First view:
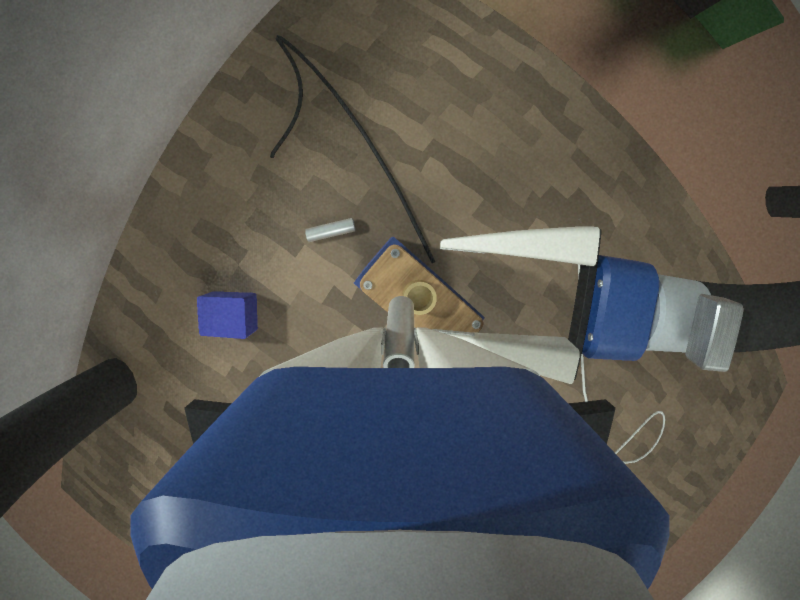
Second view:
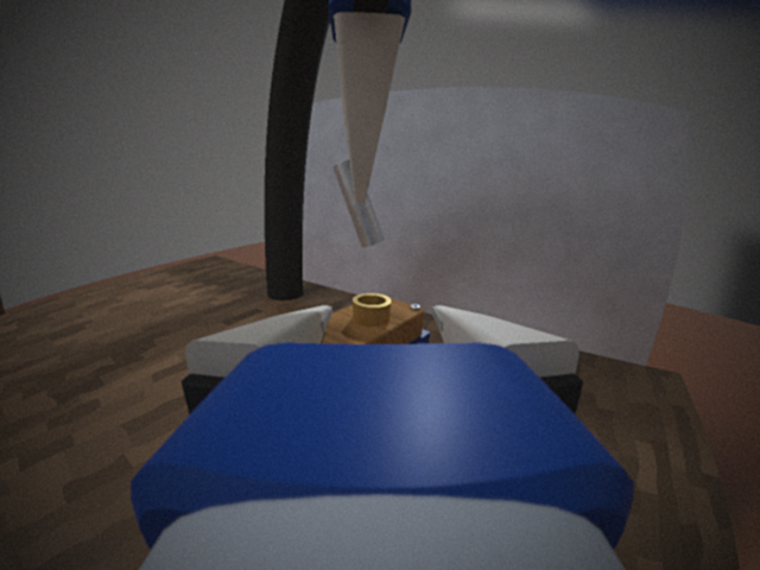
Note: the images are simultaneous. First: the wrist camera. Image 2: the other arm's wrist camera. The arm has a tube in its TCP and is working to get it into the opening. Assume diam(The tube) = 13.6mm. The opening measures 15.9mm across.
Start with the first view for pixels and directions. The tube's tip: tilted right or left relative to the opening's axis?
right
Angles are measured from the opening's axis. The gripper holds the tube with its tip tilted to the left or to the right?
The tip is tilted to the right.
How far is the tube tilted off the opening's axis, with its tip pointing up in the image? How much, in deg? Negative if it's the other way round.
22
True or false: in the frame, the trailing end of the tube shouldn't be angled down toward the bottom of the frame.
True
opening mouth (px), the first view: (420, 298)
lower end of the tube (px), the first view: (401, 306)
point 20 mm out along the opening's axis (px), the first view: (423, 304)
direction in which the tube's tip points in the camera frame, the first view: [0.03, -0.52, 0.85]
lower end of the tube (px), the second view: (373, 243)
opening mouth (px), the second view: (371, 299)
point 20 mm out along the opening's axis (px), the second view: (373, 263)
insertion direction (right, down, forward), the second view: [-0.04, 0.95, 0.30]
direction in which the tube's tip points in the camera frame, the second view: [0.33, 0.91, 0.25]
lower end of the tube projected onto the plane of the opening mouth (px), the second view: (371, 291)
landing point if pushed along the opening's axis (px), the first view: (399, 298)
